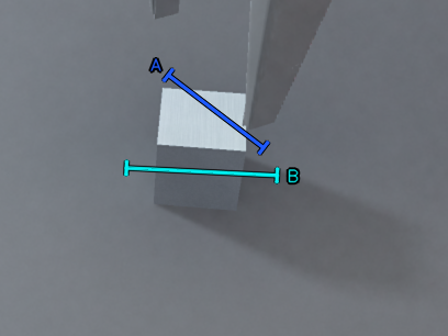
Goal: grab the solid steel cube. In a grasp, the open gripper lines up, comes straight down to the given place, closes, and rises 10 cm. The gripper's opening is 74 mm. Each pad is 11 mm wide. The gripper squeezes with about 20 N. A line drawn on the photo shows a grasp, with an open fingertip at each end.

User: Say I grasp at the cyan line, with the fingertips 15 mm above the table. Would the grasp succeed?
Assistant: Yes.
